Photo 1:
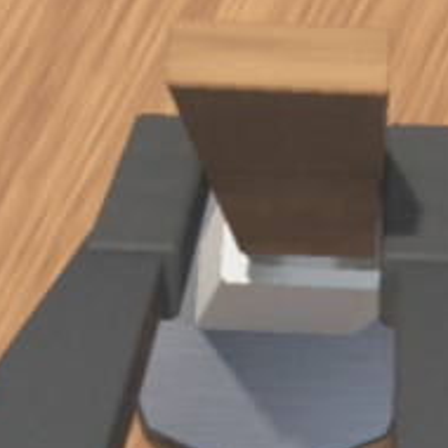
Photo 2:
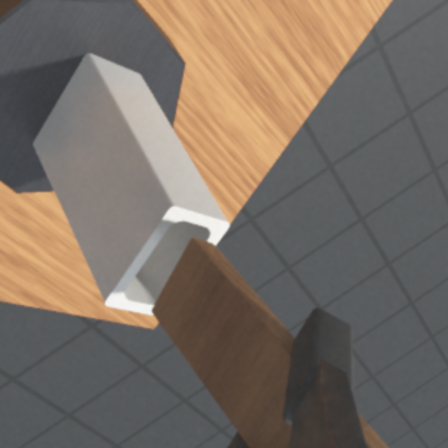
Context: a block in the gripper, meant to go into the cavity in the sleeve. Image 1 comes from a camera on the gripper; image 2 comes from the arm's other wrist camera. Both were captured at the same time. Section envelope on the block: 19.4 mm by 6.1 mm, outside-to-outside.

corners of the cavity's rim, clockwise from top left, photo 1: (244, 190), (406, 200), (404, 273), (240, 264)
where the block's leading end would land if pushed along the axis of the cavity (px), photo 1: (300, 245)
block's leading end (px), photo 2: (181, 277)
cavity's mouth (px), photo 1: (325, 231)
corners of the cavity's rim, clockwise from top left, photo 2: (175, 217), (215, 229), (159, 307), (119, 298)
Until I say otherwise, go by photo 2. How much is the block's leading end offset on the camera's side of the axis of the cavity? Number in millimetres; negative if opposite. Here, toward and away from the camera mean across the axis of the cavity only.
4
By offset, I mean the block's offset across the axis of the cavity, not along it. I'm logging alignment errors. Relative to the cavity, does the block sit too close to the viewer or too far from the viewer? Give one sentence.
It sits too close to the viewer.
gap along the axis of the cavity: 9 mm
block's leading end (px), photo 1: (308, 235)
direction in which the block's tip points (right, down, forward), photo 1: [-0.08, 0.28, 0.96]
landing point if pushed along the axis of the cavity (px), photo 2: (167, 250)
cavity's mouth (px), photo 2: (167, 264)
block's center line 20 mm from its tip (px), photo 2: (224, 331)
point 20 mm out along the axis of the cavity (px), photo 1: (346, 206)
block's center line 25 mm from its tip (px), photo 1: (302, 200)
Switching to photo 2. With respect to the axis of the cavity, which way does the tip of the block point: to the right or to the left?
left
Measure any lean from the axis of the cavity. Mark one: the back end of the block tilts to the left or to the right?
right
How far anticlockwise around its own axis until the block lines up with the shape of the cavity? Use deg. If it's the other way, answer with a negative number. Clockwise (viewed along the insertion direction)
0
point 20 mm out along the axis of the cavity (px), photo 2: (200, 327)
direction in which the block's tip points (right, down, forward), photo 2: [-0.56, -0.58, 0.59]
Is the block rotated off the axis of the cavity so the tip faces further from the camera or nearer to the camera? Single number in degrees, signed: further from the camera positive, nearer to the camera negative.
6
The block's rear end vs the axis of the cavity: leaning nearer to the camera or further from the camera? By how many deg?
nearer, 6°
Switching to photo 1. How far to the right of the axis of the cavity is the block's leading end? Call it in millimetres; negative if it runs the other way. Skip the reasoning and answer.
-4
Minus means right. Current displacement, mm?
4 mm
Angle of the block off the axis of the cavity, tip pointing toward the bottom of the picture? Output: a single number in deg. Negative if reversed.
0
